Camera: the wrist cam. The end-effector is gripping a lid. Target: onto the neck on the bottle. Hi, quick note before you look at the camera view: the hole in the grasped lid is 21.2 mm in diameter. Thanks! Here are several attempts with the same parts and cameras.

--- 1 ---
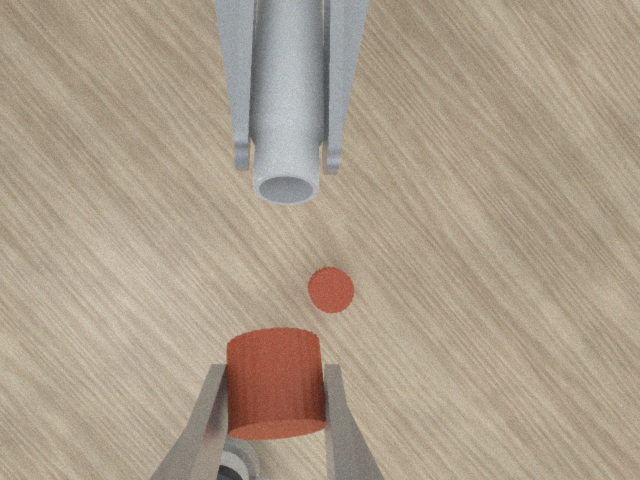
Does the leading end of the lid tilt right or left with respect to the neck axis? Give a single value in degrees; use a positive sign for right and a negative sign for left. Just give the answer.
-5.1
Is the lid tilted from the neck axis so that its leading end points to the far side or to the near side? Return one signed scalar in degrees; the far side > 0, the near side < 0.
5.5
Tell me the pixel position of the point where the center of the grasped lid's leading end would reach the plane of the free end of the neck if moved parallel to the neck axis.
(277,198)
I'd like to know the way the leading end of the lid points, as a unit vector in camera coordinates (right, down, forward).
[-0.10, -0.87, 0.48]

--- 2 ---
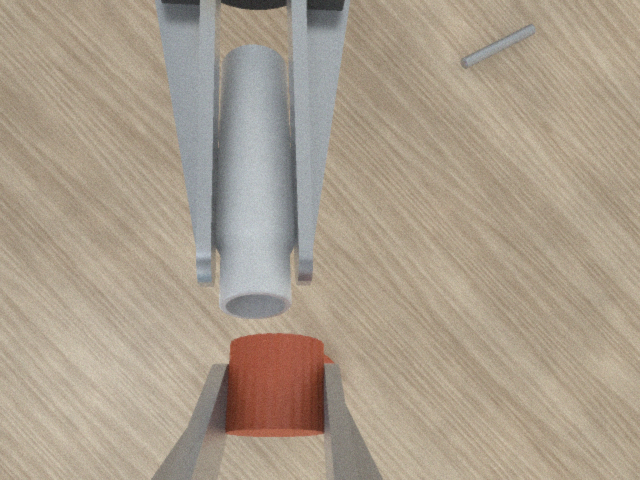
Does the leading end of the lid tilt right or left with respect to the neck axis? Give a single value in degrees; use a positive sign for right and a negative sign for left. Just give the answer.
2.8
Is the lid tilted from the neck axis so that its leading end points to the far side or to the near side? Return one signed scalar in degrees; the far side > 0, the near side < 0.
-5.6
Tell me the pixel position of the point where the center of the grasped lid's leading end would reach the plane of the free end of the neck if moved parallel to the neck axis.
(276,311)
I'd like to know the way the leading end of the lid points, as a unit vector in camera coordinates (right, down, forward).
[-0.01, -0.91, 0.40]

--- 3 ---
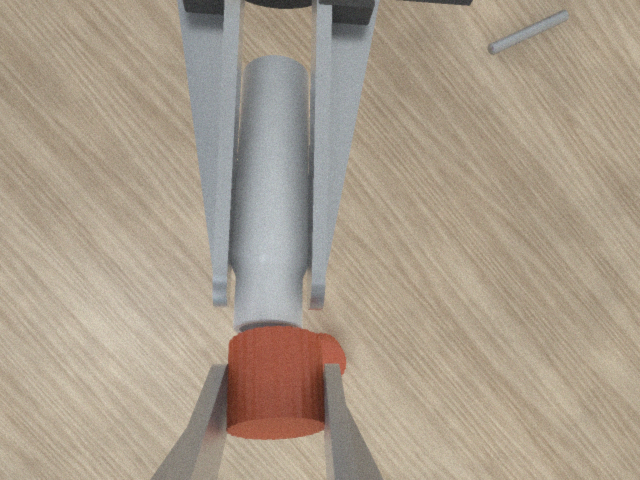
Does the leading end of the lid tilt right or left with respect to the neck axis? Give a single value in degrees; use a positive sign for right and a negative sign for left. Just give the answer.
-2.4
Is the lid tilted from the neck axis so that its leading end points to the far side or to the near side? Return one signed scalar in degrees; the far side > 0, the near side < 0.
7.9
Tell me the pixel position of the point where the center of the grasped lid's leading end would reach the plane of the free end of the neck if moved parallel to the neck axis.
(275,326)
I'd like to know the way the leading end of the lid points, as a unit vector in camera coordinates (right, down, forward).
[-0.06, -0.86, 0.51]
